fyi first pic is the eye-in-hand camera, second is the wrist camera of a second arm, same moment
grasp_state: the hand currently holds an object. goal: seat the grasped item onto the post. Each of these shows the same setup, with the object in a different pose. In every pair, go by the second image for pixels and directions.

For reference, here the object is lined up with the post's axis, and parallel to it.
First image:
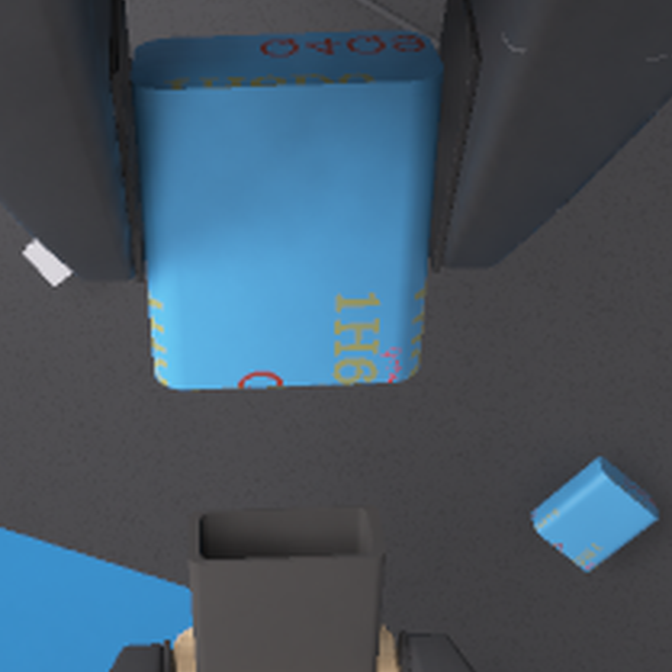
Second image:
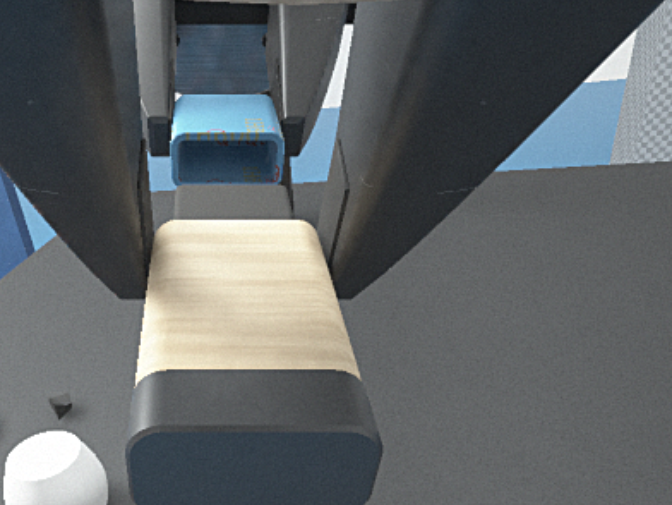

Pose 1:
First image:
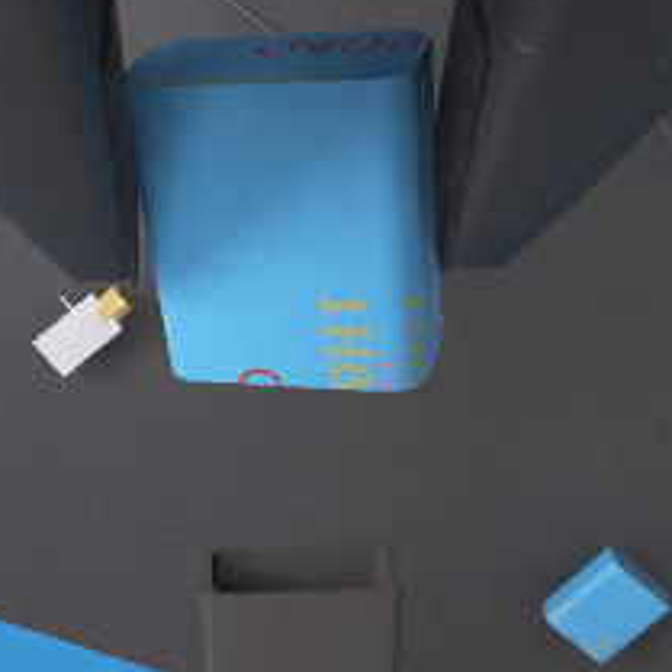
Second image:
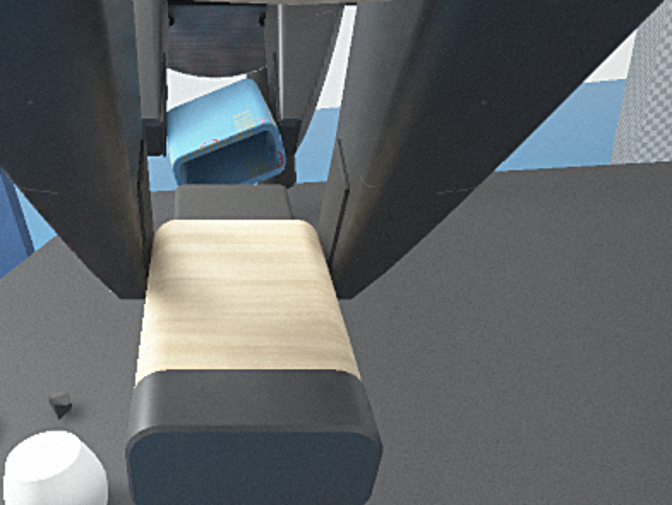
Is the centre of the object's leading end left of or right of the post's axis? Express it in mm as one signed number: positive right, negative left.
1

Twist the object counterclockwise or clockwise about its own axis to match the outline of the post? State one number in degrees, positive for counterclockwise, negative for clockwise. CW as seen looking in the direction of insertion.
20

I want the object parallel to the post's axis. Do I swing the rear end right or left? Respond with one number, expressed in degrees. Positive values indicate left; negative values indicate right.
-6

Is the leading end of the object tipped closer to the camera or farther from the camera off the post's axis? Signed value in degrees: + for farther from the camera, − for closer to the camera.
4

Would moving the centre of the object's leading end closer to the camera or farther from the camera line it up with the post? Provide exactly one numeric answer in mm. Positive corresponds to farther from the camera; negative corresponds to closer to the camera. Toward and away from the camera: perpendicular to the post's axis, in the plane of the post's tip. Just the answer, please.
-2
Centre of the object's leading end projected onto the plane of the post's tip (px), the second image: (234, 214)
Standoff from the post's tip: 29 mm

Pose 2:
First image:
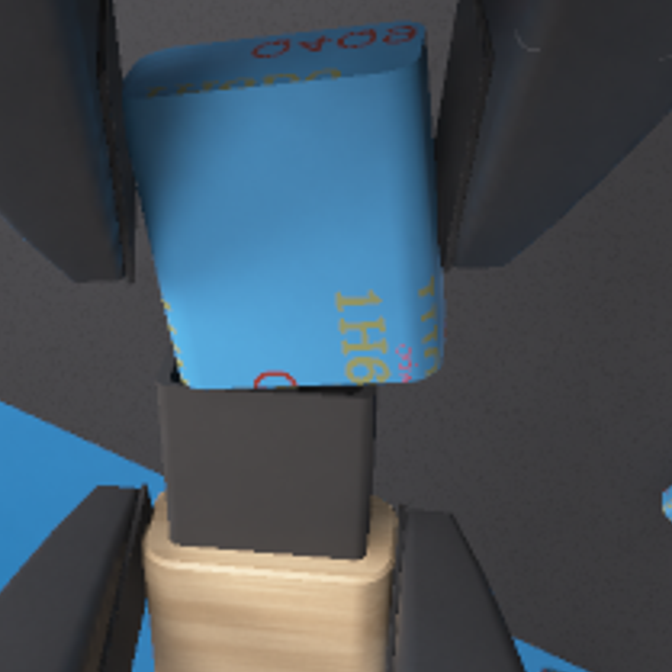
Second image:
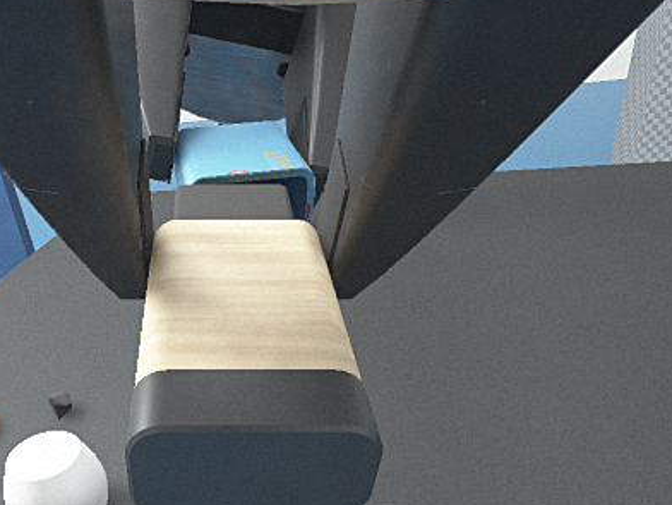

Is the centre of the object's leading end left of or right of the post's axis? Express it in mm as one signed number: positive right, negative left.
5

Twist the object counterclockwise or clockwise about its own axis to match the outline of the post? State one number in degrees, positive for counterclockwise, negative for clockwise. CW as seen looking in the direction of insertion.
2

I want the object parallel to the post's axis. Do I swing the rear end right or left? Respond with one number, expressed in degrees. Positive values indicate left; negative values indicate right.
-8

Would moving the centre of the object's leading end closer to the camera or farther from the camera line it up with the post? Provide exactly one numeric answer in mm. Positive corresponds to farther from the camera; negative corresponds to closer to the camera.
-1
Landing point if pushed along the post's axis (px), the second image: (252, 208)
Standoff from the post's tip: 2 mm

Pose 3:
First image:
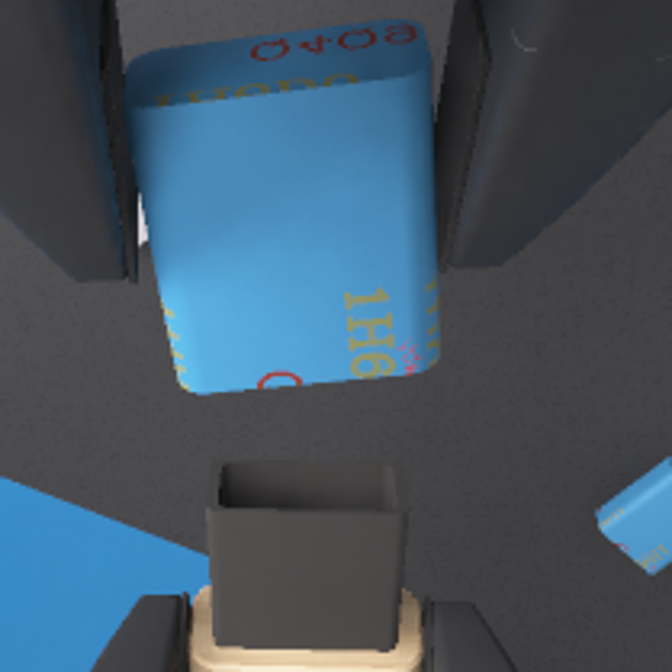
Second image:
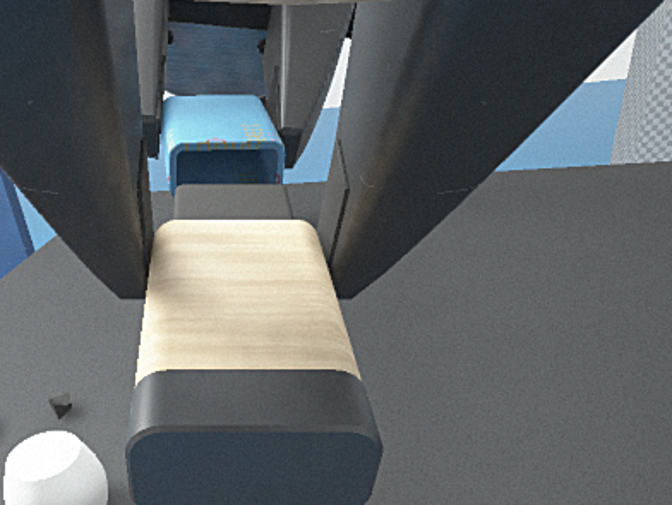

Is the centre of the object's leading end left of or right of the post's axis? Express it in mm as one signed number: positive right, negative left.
0

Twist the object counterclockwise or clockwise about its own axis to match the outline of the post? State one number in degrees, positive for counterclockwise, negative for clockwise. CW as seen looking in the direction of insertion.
-1

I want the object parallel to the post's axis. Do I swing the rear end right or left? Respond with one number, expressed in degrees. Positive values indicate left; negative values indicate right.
-6

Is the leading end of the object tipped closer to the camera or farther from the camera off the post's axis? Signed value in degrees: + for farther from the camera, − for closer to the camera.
3

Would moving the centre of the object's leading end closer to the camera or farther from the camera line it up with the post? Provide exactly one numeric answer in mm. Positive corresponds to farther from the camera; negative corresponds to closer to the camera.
0
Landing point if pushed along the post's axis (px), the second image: (229, 206)
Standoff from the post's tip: 20 mm

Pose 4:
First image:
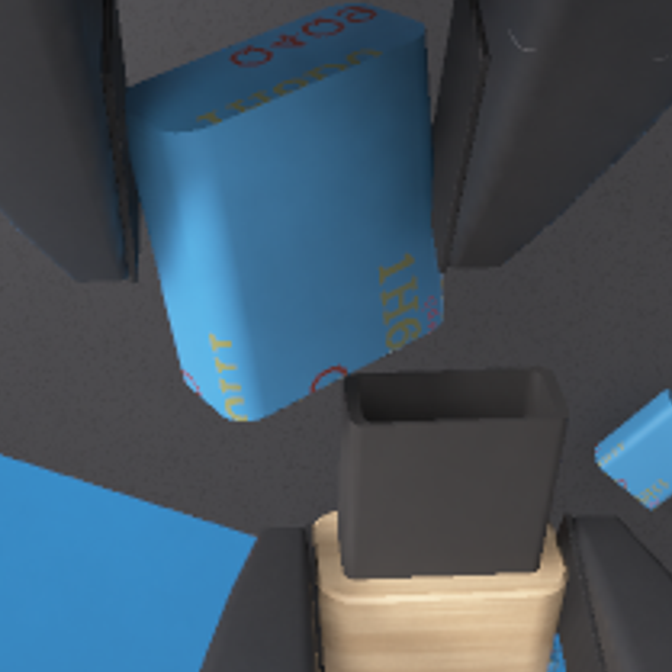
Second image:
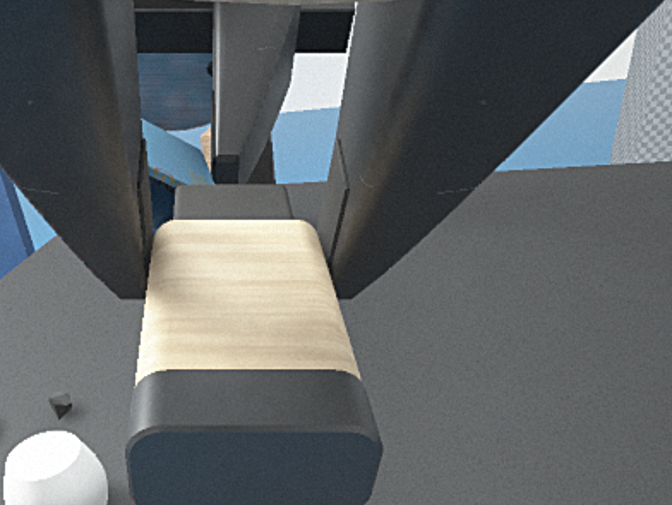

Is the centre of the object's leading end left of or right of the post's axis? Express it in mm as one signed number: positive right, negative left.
-16

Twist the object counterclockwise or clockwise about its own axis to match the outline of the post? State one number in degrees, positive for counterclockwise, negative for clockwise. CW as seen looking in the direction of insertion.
-30

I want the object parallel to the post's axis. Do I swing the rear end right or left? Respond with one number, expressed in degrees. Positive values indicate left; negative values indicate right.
-8

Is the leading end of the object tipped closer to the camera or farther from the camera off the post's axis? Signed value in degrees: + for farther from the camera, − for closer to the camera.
1

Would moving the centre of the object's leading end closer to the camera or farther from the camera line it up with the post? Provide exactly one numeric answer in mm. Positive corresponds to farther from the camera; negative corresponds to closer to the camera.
-3
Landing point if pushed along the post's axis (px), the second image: (160, 218)
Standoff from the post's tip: 6 mm

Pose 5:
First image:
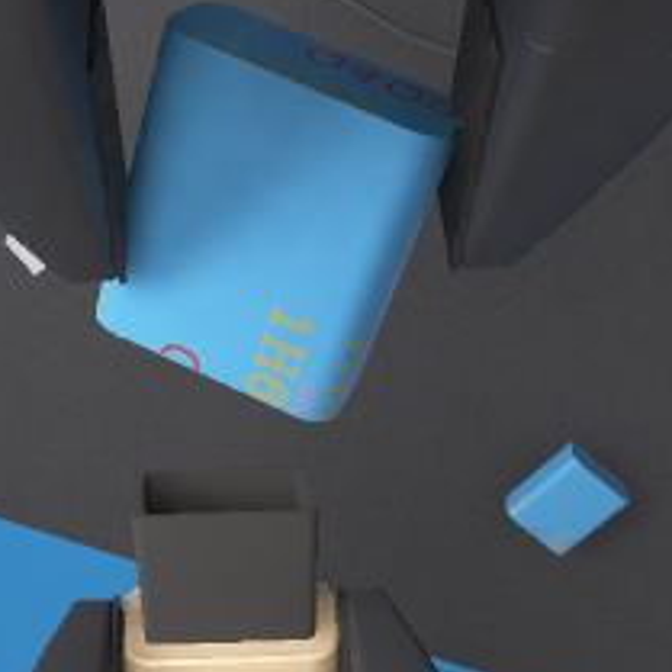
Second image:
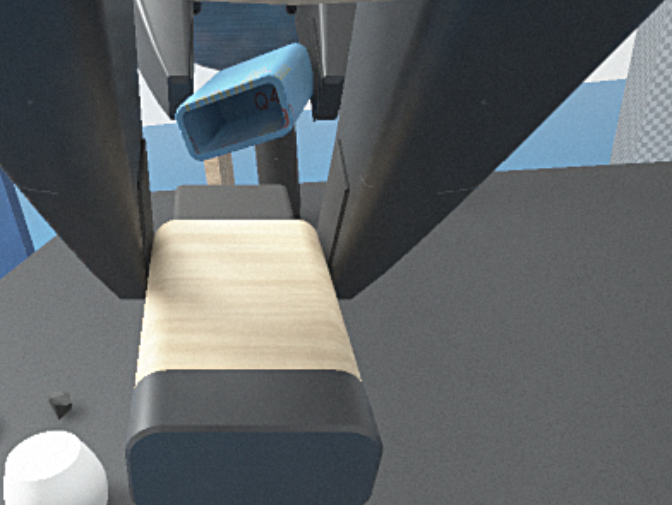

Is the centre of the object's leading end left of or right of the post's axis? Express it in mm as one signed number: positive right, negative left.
2

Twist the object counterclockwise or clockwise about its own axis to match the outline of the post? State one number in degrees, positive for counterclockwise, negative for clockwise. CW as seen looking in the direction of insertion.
22

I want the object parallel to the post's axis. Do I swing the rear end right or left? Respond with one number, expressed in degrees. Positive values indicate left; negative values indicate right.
17

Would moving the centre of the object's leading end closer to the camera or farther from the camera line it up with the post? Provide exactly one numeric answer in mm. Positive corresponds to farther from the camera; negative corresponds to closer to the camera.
10
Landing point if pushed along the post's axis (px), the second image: (237, 163)
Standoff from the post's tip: 29 mm
